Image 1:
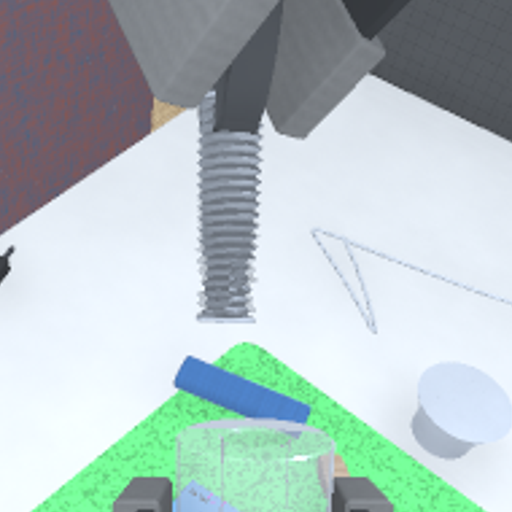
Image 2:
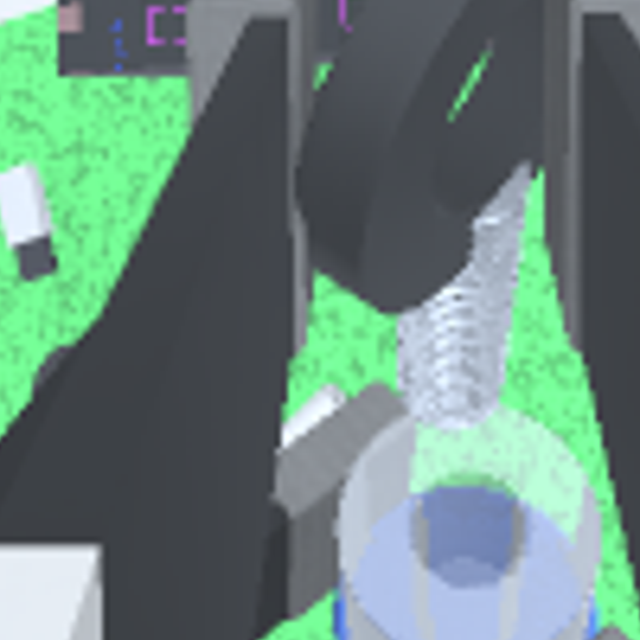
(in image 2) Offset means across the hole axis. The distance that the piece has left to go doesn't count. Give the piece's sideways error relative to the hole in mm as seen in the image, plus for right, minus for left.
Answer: -2.3 mm
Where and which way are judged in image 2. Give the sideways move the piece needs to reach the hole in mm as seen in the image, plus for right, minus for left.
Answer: +2.3 mm
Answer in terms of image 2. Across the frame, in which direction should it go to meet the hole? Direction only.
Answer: right
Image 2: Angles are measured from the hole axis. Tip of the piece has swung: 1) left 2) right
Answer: 1
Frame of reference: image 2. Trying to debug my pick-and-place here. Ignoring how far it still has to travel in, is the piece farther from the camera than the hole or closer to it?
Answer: Farther
